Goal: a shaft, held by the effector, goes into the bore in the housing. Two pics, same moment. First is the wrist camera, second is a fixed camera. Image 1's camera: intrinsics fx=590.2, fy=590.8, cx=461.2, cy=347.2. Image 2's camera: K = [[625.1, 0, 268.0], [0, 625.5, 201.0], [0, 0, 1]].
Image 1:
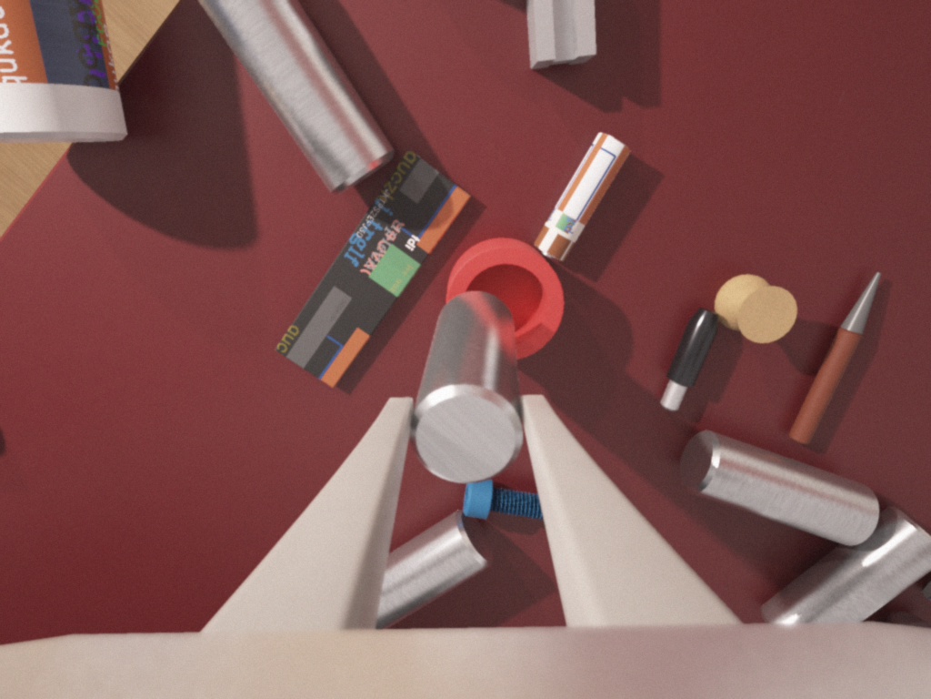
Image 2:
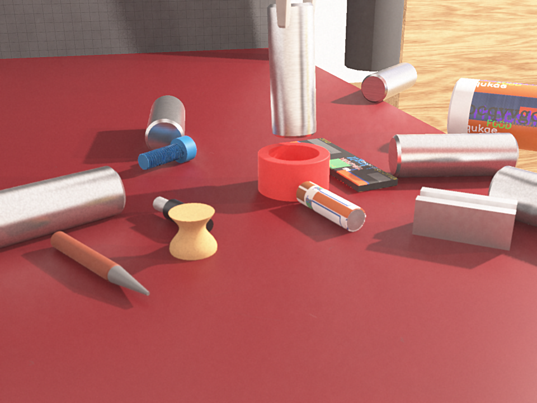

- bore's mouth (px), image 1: (505, 305)
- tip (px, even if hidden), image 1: (475, 326)
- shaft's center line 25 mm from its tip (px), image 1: (473, 351)
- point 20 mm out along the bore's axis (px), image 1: (508, 319)
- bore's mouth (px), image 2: (293, 152)
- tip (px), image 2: (294, 134)
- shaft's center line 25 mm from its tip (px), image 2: (293, 96)
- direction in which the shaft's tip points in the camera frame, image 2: [0.04, 0.95, 0.30]
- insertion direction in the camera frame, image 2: [0.00, 0.92, 0.38]
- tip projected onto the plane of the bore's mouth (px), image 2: (293, 146)
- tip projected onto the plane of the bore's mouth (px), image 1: (475, 320)
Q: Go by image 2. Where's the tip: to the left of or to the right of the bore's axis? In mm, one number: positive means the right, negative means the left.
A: 0.0
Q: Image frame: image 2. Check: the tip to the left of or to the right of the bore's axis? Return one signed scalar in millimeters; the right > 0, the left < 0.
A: 0.0
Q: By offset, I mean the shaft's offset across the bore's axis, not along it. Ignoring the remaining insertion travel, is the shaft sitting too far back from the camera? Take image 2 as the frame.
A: Yes.
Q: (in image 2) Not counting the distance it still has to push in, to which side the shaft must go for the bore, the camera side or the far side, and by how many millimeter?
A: To the camera side, 13.2 mm.
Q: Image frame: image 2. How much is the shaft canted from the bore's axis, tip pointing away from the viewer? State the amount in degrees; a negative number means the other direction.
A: -5
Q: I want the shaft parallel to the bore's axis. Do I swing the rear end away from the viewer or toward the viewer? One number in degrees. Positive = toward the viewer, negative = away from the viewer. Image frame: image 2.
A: 5
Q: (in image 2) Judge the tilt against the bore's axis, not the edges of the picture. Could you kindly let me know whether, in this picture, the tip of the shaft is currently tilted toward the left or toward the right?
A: The tip is tilted toward the right.
